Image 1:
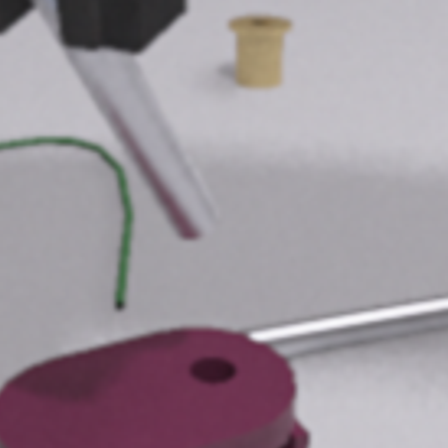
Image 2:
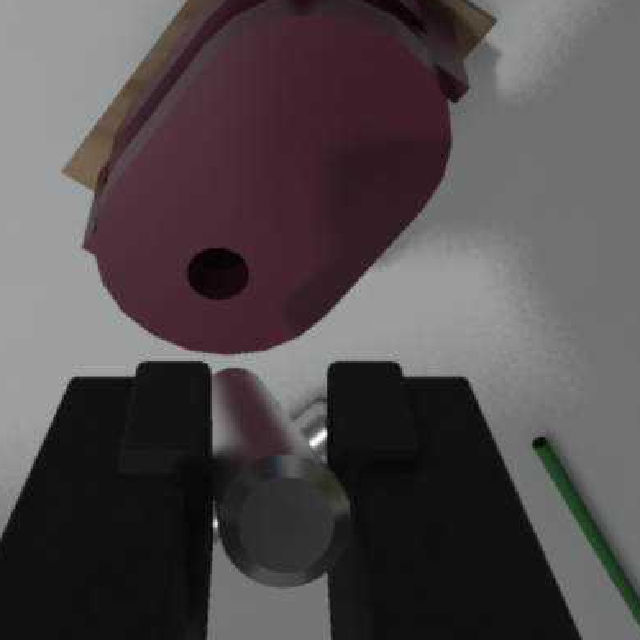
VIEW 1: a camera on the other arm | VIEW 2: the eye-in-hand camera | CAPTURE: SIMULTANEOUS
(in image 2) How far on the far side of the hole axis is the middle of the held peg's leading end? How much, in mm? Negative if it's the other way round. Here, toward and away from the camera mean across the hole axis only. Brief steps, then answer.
Image 2: tip at (233, 401), hole at (218, 274)
Image 1: tip at (196, 223), hole at (212, 370)
Let g be the gap along the axis, d the offset away from image 2's camera, and s the offset to the right in image 2
s ≈ 2.9 mm
In image 2 it looks 14.8 mm out along the axis: 0.55 g + 0.83 d - 0.01 s = 14.8
In image 1 it looks 24.4 mm out along the axis: 0.82 g + 0.49 d + 0.28 s = 24.4
Solving: g = 29.9 mm, d = -2.0 mm
Answer: -2.0
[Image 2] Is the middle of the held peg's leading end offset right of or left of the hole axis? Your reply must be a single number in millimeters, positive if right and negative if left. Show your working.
Tip at (233, 401), hole at (218, 274)
Gap along the axis ≈ 29.8 mm
Pushed straight in, it lands at (240, 262)
Its miss has a component of 21.3 px right
Scale that way ≈ 7.37 px/mm
Offset = 21.3 / 7.37 = 2.9 mm
Answer: 2.9
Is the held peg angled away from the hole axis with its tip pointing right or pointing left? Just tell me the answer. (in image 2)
Left
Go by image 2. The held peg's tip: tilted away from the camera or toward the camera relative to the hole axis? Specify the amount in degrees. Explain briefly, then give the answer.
If it were straight, the held peg would be seen about 39° from end-on
It's seen about 6° from end-on
Its rear end leans 39 - 6 = 33° toward the camera, so its tip points away from the camera
Answer: 33° away
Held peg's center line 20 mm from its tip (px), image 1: (156, 154)
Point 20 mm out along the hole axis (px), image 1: (215, 273)
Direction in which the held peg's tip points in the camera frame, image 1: [0.22, 0.35, 0.91]
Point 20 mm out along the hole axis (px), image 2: (212, 363)
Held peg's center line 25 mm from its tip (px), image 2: (244, 426)
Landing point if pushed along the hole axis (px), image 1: (192, 370)
